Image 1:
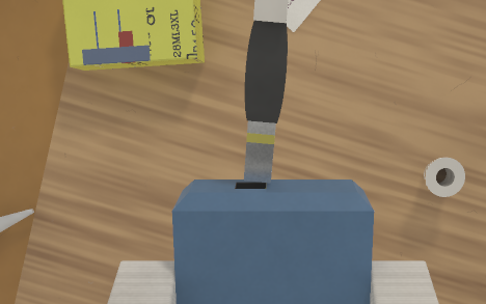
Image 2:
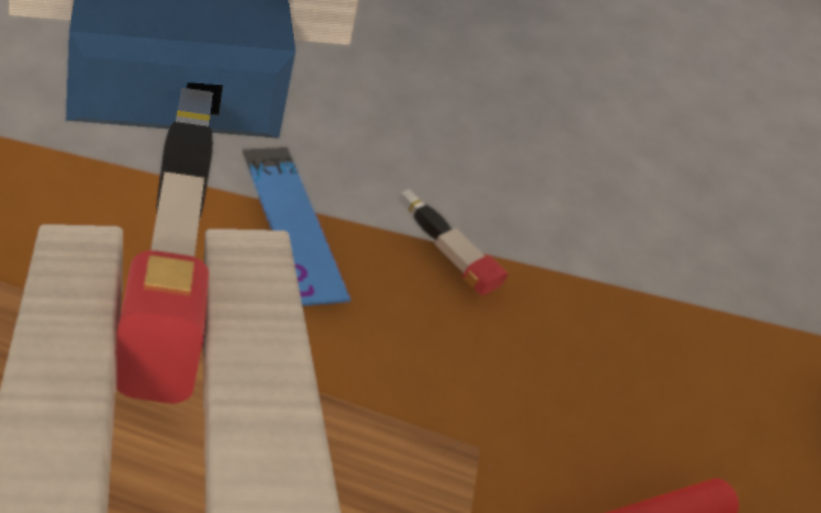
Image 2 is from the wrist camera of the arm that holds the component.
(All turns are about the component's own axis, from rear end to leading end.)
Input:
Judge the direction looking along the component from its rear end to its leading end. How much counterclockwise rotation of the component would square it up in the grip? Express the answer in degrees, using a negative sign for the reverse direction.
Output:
5
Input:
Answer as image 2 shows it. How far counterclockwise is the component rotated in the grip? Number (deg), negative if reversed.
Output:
-5
